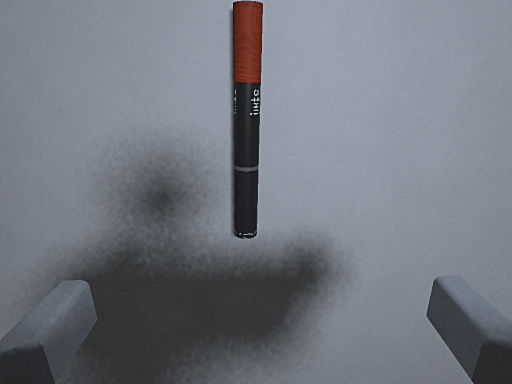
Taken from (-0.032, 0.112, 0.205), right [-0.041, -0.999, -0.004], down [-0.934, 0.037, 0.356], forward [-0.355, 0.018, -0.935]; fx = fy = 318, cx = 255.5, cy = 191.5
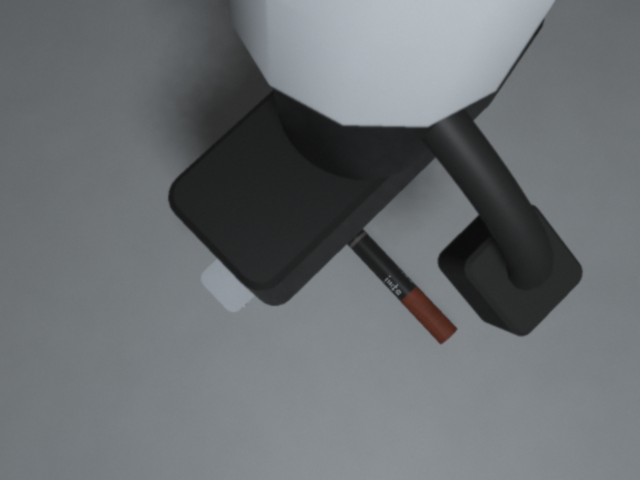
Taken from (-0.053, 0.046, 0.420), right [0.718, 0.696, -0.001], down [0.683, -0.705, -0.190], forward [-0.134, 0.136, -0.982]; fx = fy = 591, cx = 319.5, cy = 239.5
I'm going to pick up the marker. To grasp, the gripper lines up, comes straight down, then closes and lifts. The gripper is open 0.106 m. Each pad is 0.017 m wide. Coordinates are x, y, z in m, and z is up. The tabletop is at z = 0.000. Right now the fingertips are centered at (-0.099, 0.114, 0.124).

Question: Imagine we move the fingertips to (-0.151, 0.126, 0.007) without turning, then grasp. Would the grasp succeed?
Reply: No

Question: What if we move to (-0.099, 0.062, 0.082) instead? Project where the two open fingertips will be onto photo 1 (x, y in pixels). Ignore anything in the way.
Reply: (256, 233) and (501, 230)

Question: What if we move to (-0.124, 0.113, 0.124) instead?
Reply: (111, 360) and (420, 357)

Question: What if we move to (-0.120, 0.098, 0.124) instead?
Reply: (154, 349) and (469, 346)

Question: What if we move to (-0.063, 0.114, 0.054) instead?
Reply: (146, 142) and (367, 139)

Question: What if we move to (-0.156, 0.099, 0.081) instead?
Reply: (188, 334) and (399, 332)

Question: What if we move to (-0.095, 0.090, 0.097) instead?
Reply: (185, 245) and (459, 241)

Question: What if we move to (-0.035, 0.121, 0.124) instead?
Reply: (6, 88) and (441, 80)
